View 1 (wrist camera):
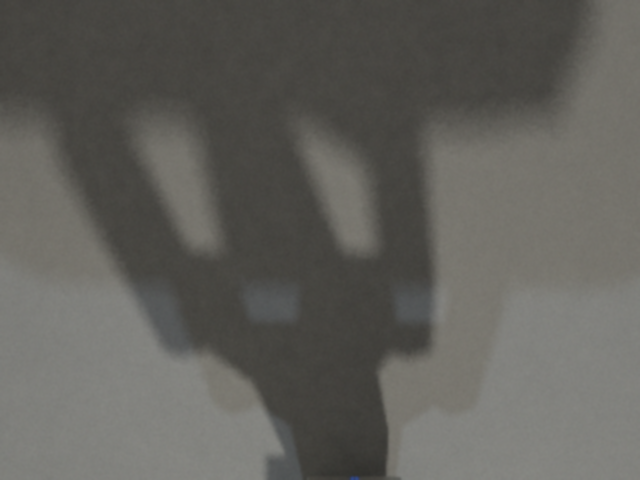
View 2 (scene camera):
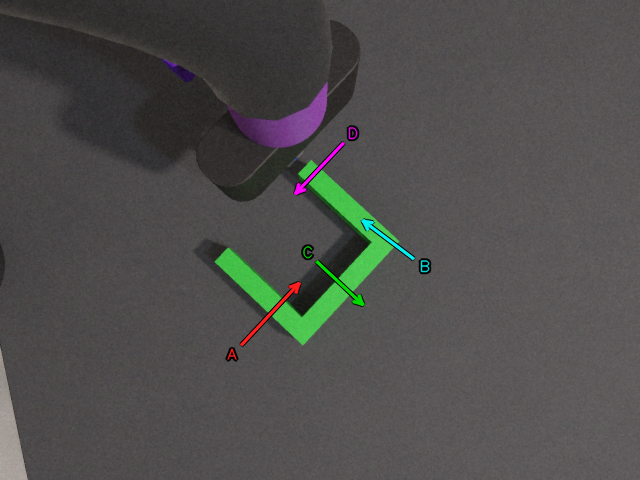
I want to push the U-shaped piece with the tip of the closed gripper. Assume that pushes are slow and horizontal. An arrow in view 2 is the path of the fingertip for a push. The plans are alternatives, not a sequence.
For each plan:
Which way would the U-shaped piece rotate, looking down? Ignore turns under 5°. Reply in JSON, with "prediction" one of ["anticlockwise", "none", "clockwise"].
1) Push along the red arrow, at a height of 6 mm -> {"prediction": "none"}
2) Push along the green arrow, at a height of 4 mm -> {"prediction": "none"}
